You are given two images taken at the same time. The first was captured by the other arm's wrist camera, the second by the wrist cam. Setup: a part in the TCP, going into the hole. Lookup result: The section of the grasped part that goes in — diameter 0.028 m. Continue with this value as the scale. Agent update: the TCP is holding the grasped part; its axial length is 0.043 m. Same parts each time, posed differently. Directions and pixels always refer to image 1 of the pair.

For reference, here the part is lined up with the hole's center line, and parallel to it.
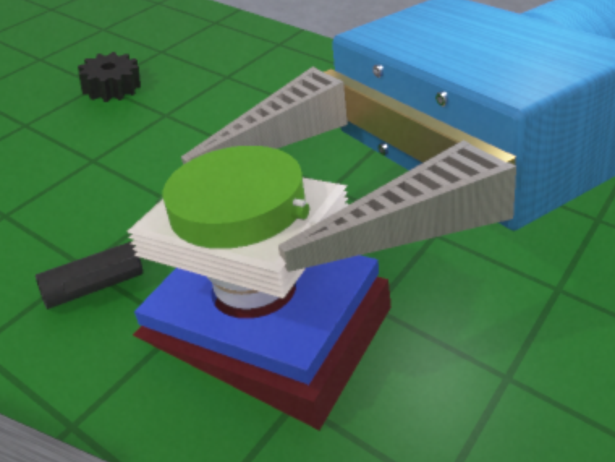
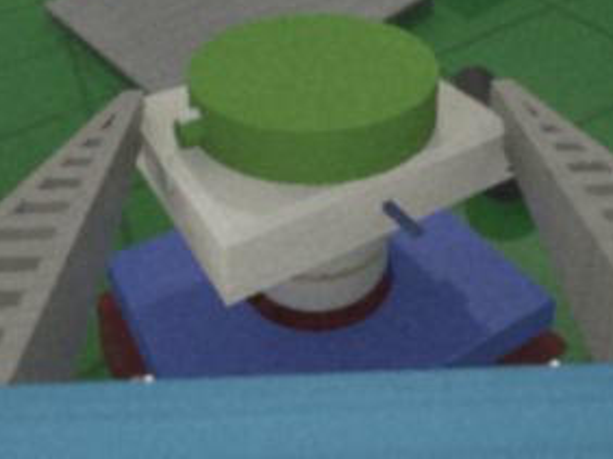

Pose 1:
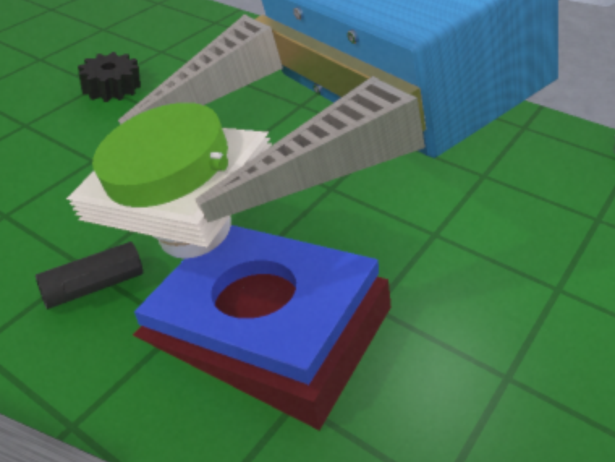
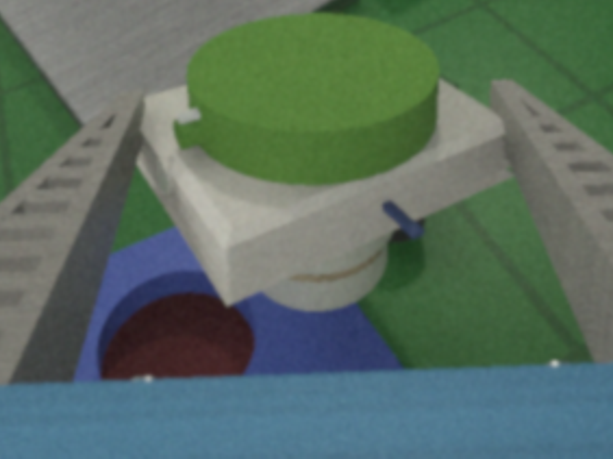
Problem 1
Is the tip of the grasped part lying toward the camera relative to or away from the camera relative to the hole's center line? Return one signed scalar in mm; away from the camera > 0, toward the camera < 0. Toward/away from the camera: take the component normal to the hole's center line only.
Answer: 23.4

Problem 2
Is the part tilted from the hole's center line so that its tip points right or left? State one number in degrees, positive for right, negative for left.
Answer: 8

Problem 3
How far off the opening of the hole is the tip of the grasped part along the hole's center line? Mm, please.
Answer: 12.8 mm

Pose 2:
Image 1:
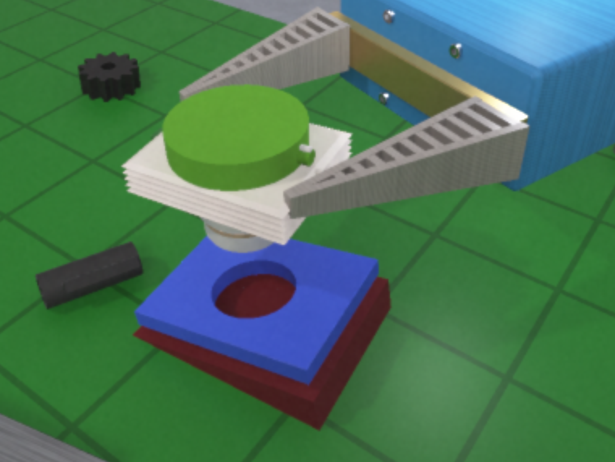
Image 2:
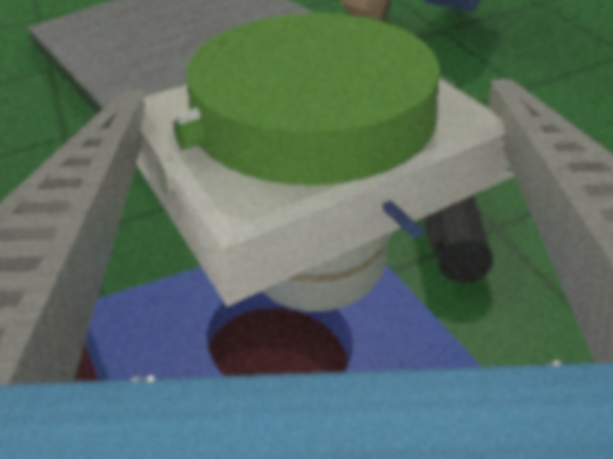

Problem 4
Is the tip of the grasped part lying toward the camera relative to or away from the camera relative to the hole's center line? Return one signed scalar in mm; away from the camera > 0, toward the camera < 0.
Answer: 6.1

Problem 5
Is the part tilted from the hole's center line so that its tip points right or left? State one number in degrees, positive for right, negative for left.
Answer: -4

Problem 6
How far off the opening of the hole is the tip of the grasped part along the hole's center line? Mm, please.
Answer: 22.8 mm

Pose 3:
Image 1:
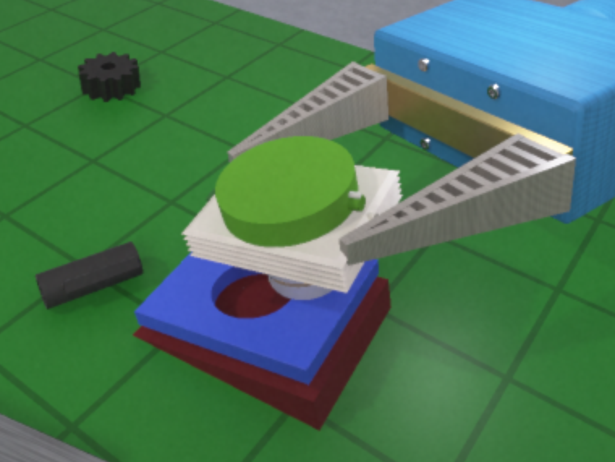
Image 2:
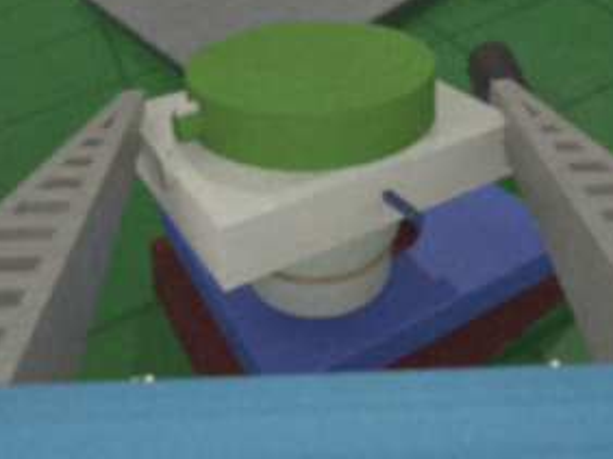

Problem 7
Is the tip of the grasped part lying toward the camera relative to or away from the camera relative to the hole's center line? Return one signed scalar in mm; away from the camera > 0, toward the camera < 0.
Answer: 0.6

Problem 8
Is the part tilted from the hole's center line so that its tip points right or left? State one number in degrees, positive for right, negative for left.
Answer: 5

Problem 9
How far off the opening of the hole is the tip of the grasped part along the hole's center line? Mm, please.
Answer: 2.3 mm

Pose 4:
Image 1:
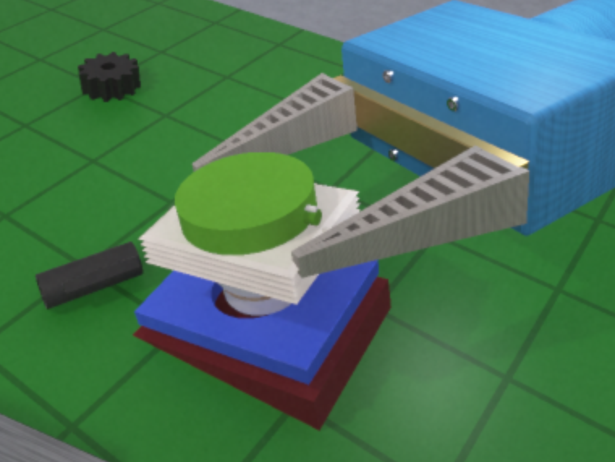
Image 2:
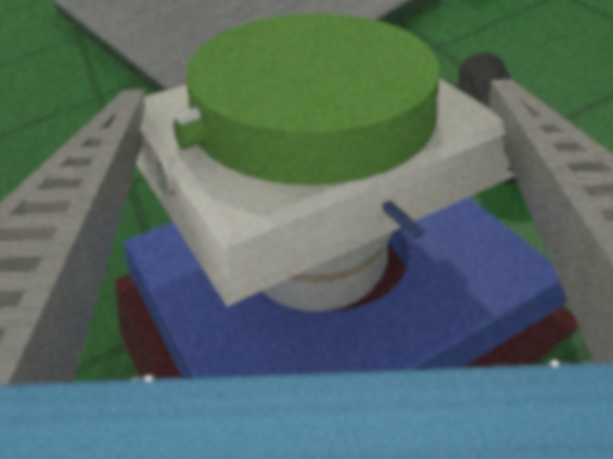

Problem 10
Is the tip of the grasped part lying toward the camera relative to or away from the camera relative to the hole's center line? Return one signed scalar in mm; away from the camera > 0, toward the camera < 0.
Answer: -2.1

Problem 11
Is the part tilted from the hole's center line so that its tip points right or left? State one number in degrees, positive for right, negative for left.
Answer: 0

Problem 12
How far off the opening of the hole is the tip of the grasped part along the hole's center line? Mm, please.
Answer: 0.3 mm
